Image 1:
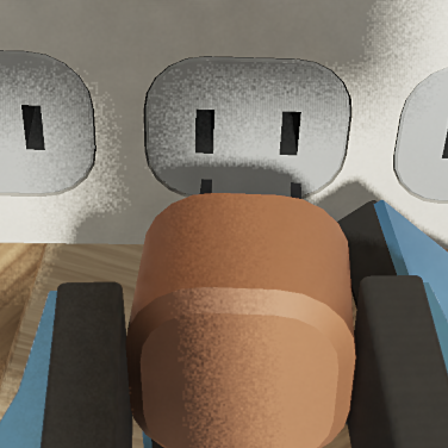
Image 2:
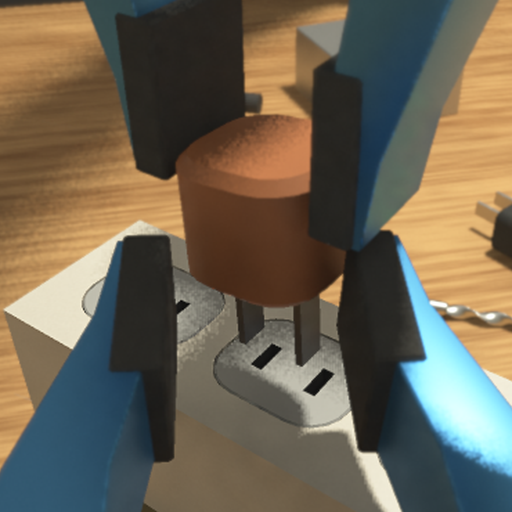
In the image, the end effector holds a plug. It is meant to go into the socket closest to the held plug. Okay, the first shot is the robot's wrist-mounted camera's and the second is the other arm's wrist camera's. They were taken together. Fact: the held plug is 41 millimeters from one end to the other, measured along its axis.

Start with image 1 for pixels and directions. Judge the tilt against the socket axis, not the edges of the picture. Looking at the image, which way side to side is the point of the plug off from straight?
Right

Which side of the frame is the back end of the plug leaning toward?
Left

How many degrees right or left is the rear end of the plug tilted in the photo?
4° left.

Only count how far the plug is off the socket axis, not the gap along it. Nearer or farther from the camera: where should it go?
nearer

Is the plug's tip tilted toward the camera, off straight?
No.

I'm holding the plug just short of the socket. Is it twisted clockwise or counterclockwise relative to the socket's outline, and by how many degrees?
Counterclockwise, 2 degrees.

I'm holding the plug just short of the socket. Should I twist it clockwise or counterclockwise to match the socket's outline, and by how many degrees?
Clockwise, 2 degrees.

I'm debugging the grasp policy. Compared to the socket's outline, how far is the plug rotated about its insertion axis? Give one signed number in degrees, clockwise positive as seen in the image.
-2°
